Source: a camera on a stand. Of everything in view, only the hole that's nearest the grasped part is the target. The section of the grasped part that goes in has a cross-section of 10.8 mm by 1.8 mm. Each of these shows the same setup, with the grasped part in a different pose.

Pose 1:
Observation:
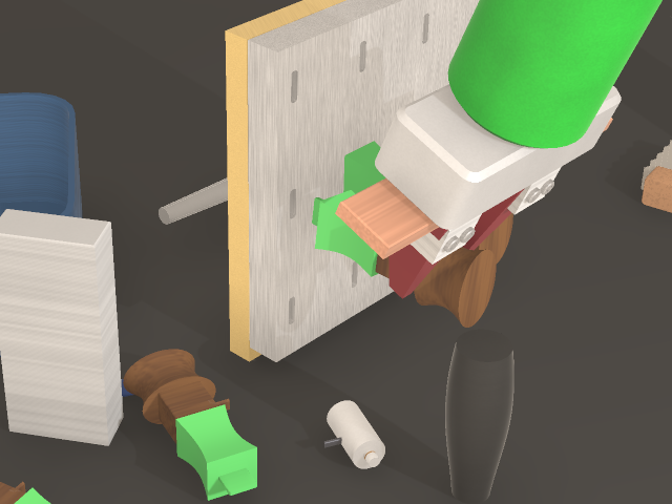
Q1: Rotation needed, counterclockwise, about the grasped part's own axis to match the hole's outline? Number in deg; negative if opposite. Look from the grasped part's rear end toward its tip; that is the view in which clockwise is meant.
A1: 7

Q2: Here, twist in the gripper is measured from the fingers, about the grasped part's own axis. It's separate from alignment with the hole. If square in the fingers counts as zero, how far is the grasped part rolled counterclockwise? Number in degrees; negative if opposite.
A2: -7
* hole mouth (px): (293, 203)

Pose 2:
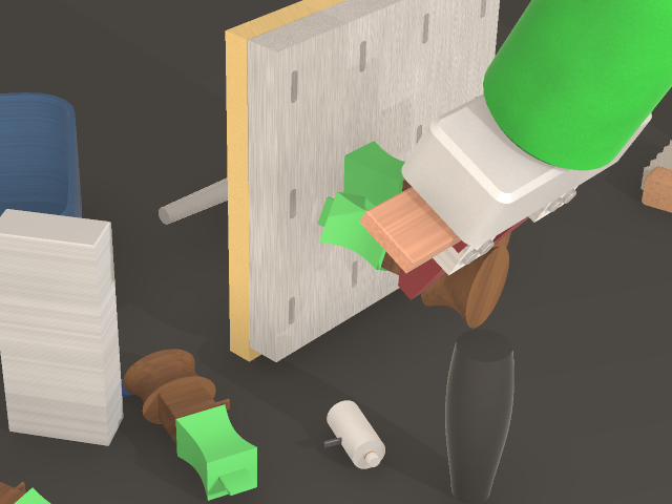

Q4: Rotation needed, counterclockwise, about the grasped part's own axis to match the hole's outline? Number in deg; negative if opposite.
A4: 28

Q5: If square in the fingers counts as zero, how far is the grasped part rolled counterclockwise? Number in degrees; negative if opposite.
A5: -28
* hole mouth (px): (293, 203)

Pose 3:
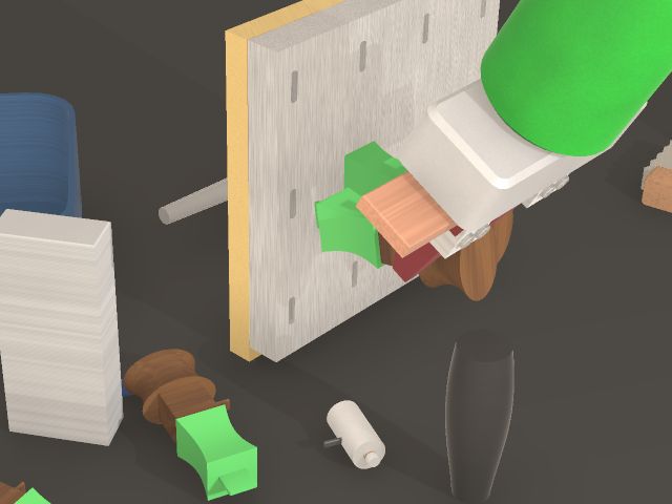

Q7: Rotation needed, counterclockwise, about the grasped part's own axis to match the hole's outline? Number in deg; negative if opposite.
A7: 0

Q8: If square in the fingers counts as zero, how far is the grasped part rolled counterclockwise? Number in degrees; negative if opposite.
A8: 0
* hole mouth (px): (293, 203)
